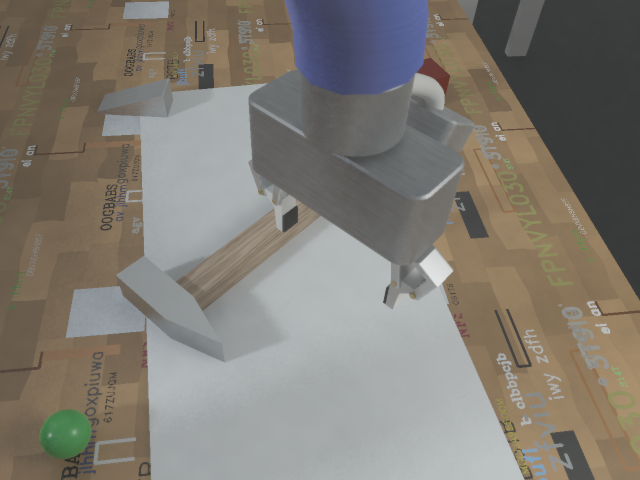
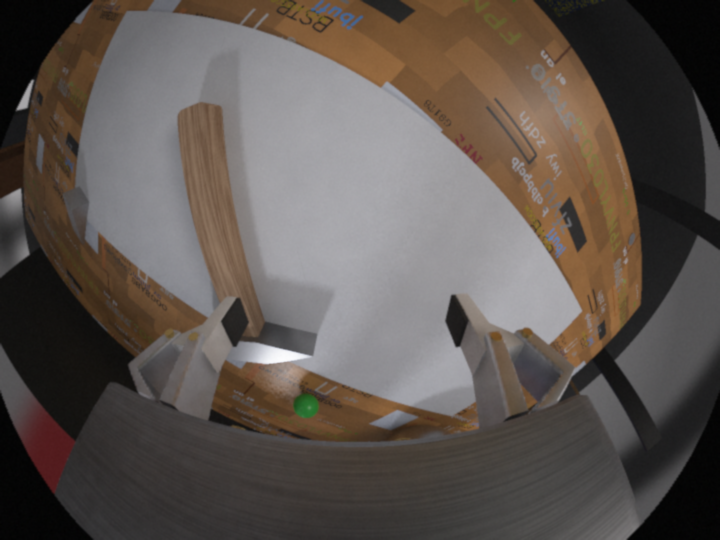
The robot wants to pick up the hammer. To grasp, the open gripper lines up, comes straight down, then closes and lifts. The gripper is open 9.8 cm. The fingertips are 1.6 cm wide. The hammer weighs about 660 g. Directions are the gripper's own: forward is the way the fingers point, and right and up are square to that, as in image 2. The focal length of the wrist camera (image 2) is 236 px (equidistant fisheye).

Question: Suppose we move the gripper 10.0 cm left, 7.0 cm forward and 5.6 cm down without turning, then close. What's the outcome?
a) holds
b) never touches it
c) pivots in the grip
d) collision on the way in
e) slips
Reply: a
